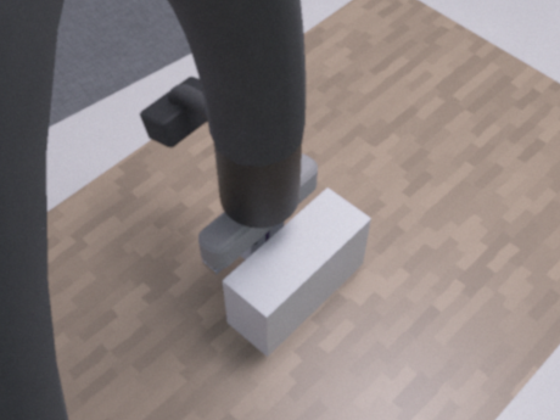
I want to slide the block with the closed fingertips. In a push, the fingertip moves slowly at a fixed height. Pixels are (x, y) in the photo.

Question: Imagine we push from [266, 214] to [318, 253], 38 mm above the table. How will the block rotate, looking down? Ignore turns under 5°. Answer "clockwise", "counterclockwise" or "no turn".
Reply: clockwise
